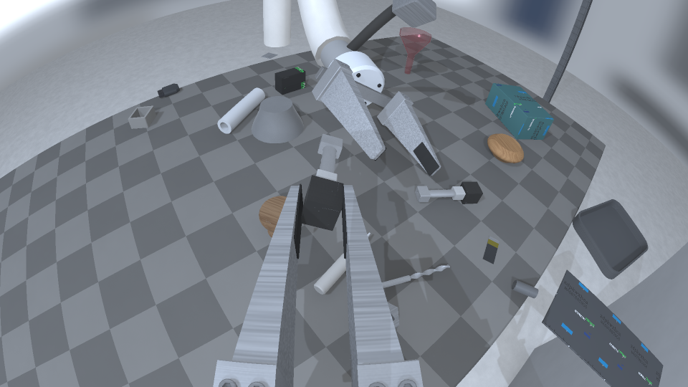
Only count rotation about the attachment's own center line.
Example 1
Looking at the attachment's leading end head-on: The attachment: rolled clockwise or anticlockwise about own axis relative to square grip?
anticlockwise

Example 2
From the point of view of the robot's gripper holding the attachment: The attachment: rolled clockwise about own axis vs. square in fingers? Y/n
yes

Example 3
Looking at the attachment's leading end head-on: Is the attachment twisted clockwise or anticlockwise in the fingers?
anticlockwise
